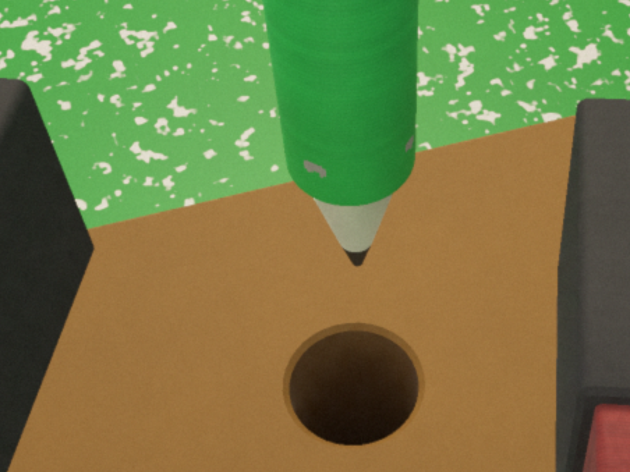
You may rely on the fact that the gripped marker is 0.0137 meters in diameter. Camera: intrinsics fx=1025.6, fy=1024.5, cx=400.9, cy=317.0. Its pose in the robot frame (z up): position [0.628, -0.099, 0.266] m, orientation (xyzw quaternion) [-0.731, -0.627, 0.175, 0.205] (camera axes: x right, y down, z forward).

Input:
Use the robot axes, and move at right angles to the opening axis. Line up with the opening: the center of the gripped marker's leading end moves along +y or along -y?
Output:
-y
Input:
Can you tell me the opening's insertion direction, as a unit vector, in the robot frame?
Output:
[0.00, 0.00, -1.00]
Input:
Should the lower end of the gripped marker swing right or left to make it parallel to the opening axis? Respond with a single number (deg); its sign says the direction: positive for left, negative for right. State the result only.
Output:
0
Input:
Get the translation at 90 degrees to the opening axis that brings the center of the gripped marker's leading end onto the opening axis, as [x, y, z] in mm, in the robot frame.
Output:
[1.3, -1.8, 0.0]
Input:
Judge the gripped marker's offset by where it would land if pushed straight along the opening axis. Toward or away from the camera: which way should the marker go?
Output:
Toward the camera
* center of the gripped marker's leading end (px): (357, 261)
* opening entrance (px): (353, 383)
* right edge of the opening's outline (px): (418, 378)
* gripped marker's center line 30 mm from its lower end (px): (346, 87)
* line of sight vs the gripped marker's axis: 34°
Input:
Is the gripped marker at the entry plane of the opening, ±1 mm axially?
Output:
no
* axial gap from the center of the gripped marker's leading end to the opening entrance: 29 mm
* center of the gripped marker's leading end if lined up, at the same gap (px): (344, 272)
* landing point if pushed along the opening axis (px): (364, 374)
